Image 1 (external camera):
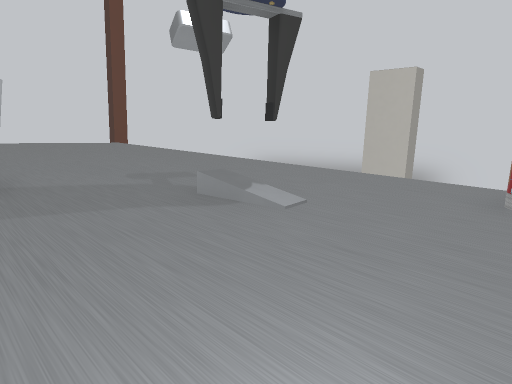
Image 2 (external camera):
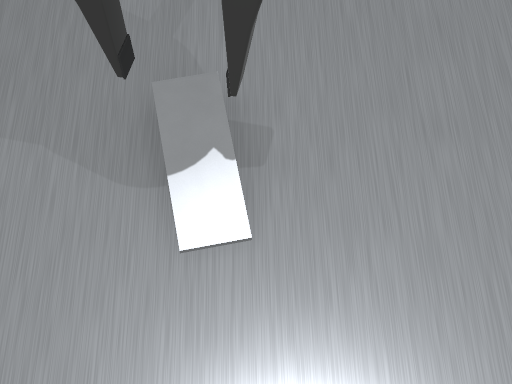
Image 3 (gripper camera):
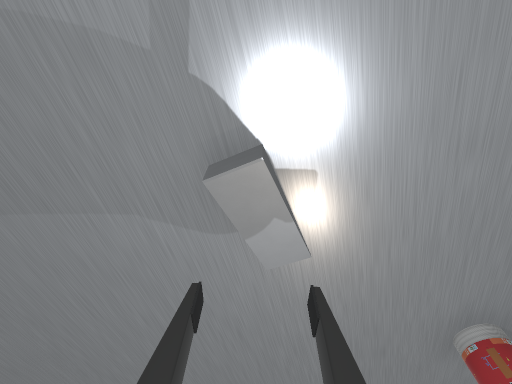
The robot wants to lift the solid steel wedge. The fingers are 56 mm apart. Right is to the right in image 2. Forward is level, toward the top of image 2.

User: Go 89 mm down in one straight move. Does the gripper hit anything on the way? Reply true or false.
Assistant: true
